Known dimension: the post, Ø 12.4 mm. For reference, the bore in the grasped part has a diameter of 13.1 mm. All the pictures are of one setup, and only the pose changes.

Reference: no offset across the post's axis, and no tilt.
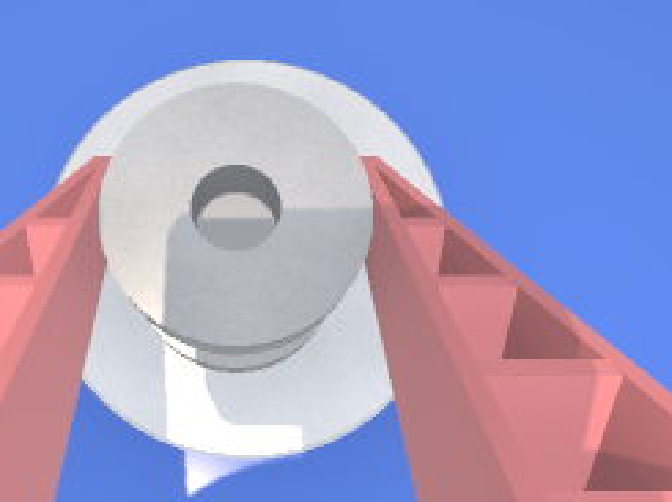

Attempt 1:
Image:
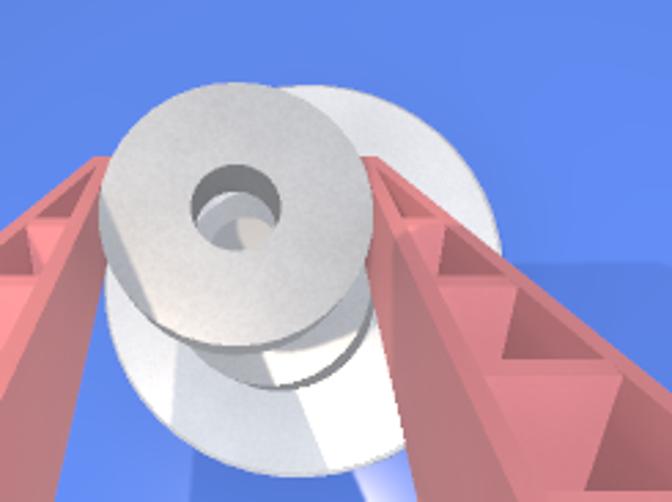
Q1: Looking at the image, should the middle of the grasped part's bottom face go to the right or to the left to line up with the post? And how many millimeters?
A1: 0.1 mm left

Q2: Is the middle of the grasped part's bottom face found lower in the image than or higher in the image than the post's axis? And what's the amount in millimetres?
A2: 1.9 mm higher

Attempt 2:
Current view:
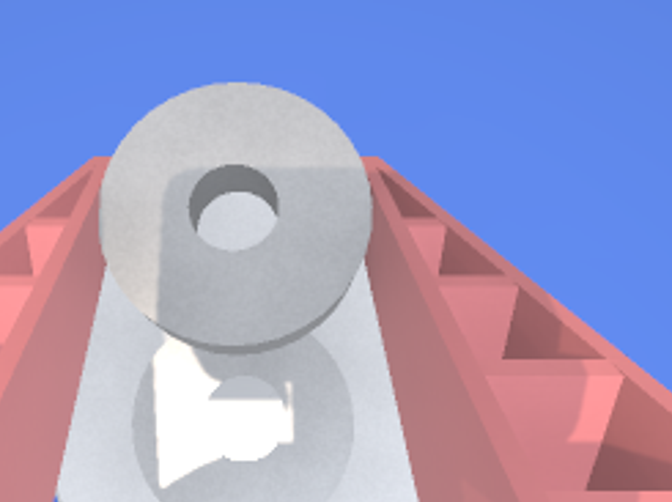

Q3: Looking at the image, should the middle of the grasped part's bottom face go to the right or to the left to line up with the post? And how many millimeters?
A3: 0.9 mm right

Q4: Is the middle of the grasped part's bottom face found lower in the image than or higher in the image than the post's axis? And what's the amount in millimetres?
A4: 29.0 mm higher

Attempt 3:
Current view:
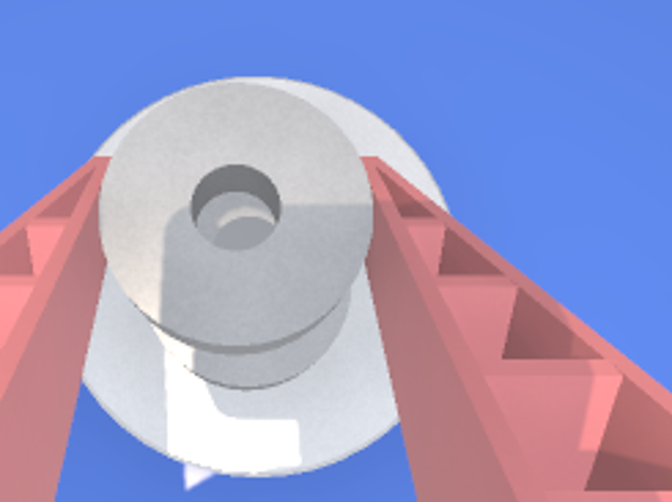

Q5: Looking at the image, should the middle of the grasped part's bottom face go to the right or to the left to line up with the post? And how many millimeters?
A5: 2.2 mm right

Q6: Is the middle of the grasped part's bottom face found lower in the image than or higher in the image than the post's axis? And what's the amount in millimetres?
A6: 3.3 mm higher

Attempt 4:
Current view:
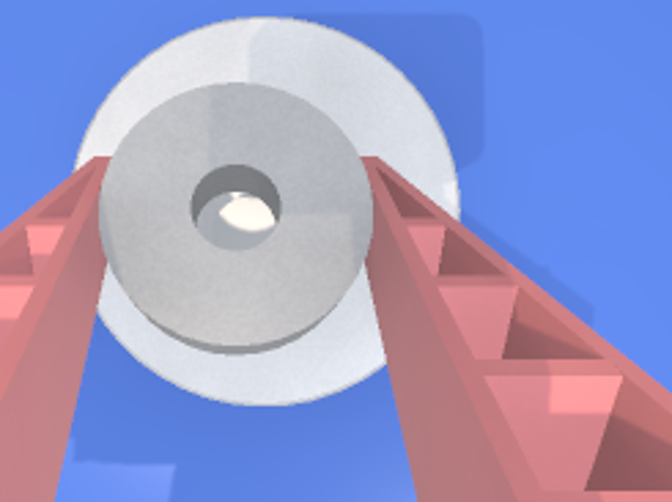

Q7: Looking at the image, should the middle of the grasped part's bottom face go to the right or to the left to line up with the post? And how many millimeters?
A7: 1.9 mm right

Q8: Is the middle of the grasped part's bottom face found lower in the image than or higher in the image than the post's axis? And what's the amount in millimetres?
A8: 0.2 mm higher

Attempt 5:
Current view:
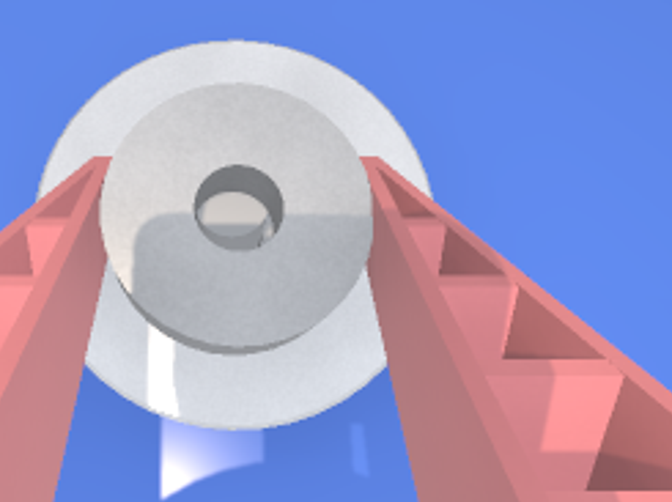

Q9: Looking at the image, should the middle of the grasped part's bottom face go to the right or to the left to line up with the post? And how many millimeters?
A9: 0.8 mm left

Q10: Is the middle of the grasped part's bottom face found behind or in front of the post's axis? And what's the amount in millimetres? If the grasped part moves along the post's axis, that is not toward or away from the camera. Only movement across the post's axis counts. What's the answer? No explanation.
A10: 5.3 mm in front
